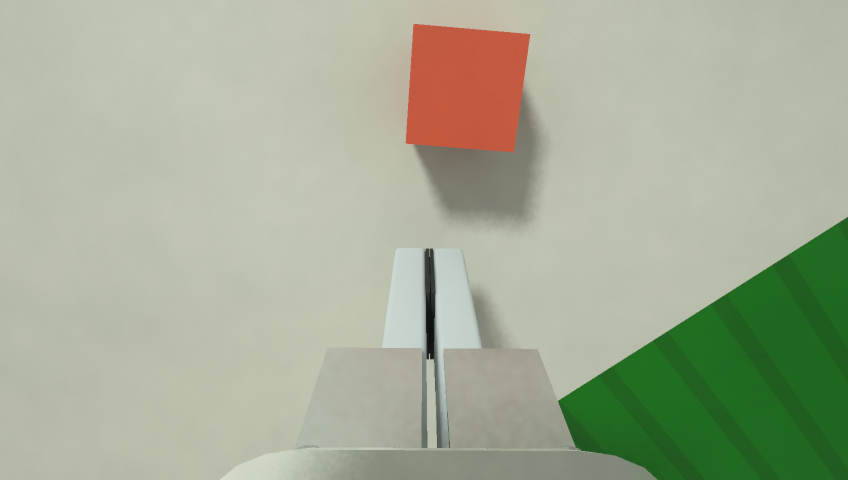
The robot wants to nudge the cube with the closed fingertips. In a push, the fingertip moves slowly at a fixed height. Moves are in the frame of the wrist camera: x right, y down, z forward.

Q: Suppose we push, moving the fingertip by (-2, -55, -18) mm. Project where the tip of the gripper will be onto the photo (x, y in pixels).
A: (423, 102)

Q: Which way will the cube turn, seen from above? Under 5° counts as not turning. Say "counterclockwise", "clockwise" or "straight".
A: clockwise
